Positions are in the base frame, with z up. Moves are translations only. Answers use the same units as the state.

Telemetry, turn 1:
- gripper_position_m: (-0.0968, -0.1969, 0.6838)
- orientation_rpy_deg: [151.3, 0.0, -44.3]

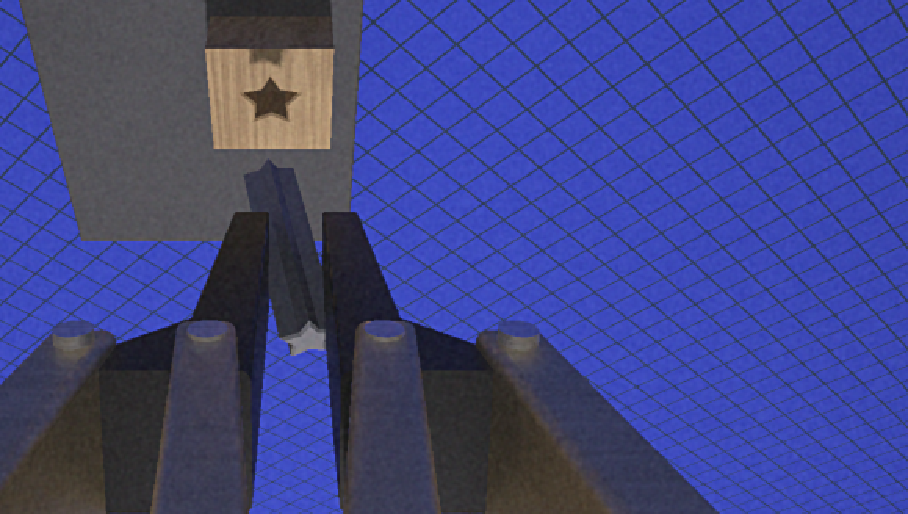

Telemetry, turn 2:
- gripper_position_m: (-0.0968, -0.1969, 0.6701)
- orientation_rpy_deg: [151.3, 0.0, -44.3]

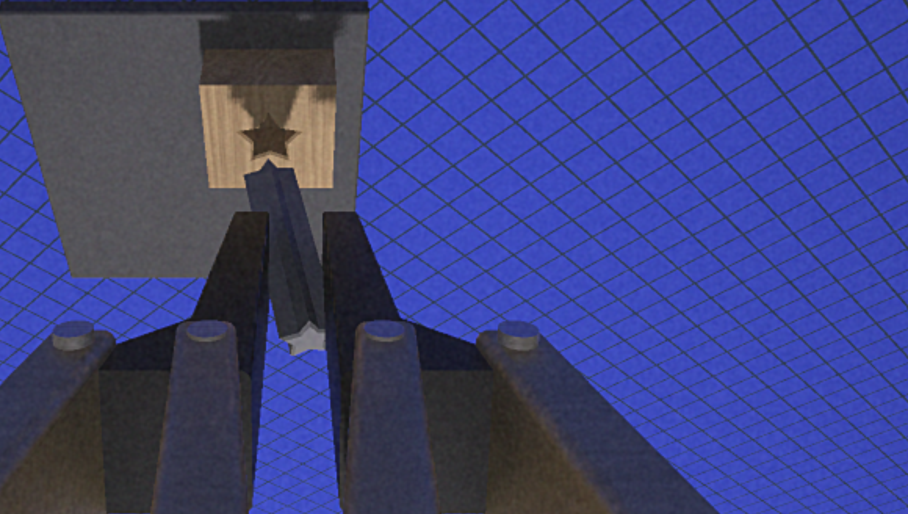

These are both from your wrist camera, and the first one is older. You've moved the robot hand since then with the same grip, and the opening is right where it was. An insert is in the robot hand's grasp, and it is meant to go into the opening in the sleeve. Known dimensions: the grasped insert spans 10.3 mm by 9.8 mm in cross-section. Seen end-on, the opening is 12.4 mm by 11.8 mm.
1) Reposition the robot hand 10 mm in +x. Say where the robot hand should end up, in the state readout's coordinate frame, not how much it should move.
(-0.0868, -0.1969, 0.6701)
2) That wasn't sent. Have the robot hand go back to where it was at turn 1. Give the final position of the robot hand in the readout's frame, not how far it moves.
(-0.0968, -0.1969, 0.6838)
